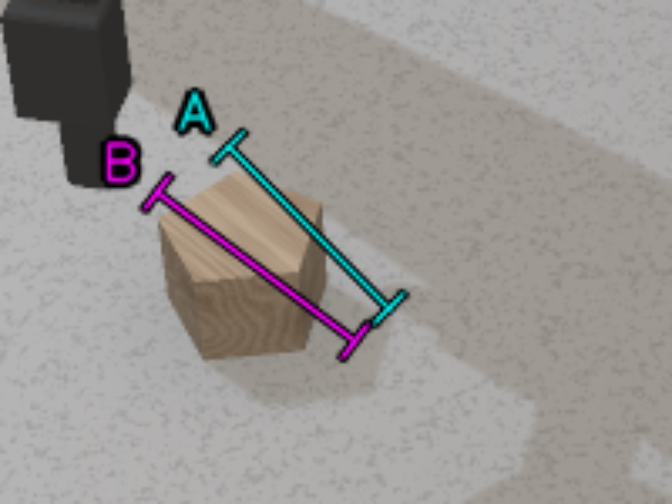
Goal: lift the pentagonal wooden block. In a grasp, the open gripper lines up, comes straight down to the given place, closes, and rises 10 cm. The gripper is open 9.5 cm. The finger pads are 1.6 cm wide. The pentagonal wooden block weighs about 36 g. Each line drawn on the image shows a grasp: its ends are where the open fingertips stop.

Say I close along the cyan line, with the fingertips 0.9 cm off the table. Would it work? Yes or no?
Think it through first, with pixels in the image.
Open fingertips: (228, 146) and (388, 308)
Way in: clear.
The fingers overlap it by 2.5 cm from their tips.
They only catch its edge, so the first finger pushes it aside.
Answer: No
